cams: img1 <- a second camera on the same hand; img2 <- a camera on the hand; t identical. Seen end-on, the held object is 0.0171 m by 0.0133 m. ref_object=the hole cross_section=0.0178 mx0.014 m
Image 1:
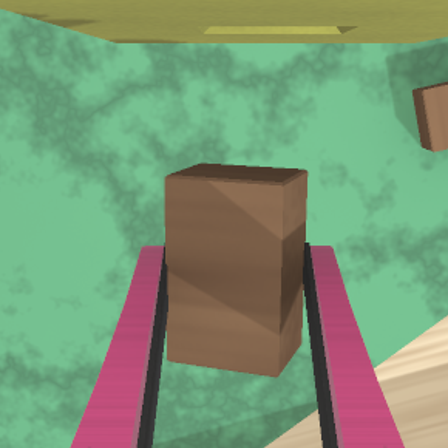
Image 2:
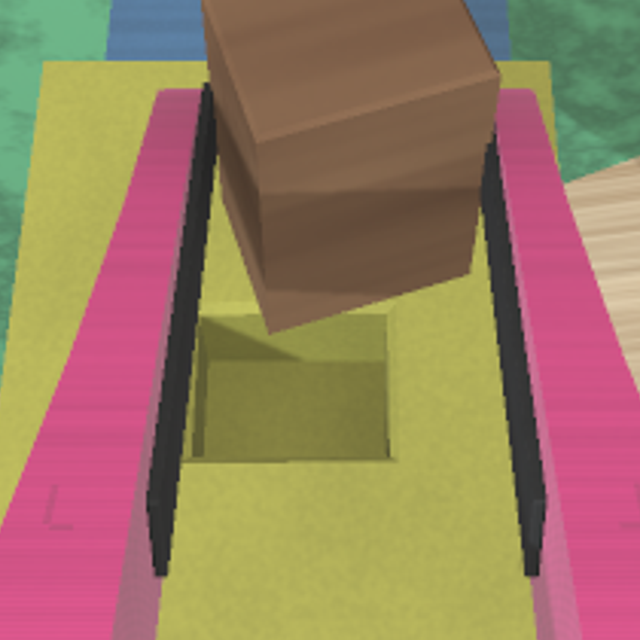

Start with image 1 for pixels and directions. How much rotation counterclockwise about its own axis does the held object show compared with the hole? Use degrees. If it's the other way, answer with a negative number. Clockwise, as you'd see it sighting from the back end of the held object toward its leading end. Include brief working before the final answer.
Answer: Across its leading end, its midline runs from [182, 168] to [296, 175]
Matched to the hole, that would run from [178, 171] to [298, 172]
So it's rolled about 19° counterclockwise
So: 19

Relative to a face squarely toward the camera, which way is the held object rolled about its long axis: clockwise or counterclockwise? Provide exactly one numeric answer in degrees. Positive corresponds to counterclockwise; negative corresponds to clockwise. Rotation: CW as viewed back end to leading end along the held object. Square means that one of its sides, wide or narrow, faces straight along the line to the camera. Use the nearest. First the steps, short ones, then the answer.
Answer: Across its leading end, its midline runs from [182, 168] to [296, 175]
Square to the camera, that would run from [178, 171] to [298, 172]
So it's rolled about 19° counterclockwise
So: 19

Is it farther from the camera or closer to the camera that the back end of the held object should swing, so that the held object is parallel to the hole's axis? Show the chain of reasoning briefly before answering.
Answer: If it were straight, the held object would be seen about 97° from end-on
It's seen about 99° from end-on
Its back end leans 99 - 97 = 2° farther from the camera, so its leading end points closer to the camera
So: closer

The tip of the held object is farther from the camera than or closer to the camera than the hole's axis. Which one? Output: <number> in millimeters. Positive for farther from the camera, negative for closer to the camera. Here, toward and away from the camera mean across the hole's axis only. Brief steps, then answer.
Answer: Image 1: leading end at [238, 171], hole at [275, 30]
Image 2: leading end at [343, 238], hole at [291, 379]
Let g be the gap along the axis, d the offset away from image 1's camera, and s the offset to the right in image 1
s ≈ -4.9 mm
In image 1 it looks 19.2 mm out along the axis: 1.0 g + 0.06 d = 19.2
In image 2 it looks 11.1 mm out along the axis: 0.4 g + 0.92 d + 0.06 s = 11.1
Solving: g = 19.0 mm, d = 4.1 mm
So: 4.1

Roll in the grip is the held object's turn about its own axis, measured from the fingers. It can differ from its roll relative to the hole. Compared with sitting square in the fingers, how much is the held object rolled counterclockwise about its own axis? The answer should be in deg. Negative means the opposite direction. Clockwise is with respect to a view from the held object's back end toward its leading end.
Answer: 19

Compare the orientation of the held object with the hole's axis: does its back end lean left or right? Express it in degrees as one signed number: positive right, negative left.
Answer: -1

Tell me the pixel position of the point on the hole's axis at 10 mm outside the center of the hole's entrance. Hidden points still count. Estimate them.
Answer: [274, 108]

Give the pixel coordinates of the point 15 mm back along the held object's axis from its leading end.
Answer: [237, 273]

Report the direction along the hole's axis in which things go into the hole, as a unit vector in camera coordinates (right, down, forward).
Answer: [0.00, -0.97, -0.23]

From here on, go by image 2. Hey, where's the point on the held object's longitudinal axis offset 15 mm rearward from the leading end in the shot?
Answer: [345, 136]

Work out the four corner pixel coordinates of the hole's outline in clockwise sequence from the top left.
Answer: [198, 310], [387, 310], [389, 453], [190, 453]

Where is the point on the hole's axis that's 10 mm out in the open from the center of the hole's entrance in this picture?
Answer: [288, 333]

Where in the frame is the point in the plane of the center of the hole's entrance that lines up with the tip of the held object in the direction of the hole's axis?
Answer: [344, 336]

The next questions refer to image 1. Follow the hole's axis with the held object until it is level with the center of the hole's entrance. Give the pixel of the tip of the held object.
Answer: [238, 32]
